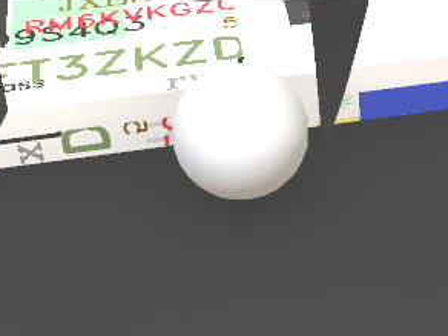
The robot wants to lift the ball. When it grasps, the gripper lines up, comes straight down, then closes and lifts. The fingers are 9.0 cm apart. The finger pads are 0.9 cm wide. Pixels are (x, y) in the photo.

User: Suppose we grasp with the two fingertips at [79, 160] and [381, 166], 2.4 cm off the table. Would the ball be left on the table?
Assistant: Yes
